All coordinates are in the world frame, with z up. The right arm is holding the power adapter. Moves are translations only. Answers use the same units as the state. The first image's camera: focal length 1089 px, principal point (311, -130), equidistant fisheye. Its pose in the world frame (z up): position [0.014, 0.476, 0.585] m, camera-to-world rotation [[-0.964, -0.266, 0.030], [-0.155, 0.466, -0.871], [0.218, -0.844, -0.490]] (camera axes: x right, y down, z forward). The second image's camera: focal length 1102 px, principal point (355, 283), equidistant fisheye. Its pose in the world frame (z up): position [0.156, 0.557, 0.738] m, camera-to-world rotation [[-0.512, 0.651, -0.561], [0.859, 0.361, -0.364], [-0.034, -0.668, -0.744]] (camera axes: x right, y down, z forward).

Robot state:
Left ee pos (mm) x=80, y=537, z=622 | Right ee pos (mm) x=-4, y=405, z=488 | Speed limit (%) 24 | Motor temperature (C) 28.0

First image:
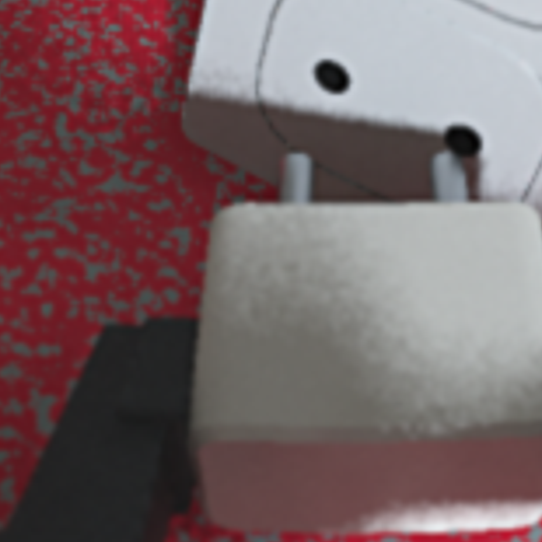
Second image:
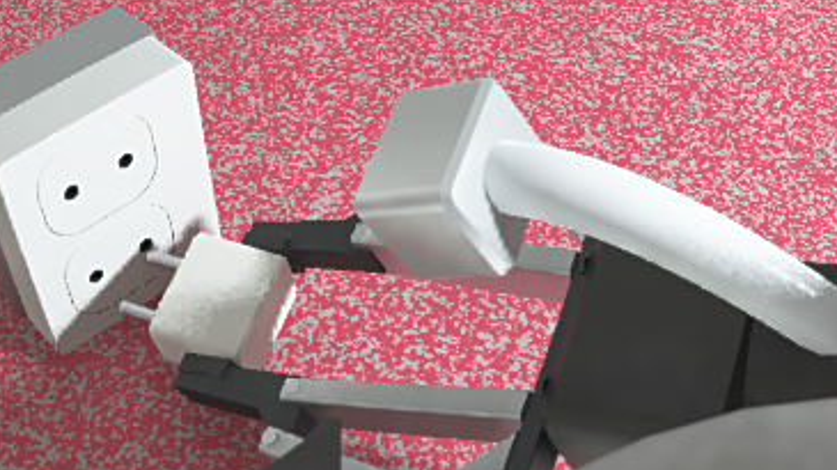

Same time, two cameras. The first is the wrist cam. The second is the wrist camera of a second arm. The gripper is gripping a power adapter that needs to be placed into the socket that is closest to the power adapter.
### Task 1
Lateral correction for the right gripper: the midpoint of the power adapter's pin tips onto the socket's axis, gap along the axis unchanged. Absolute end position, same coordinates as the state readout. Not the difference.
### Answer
x=-4, y=405, z=493
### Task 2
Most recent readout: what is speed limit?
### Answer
24%
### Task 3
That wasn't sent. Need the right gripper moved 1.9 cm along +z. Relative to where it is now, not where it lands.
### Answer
x=0, y=0, z=19
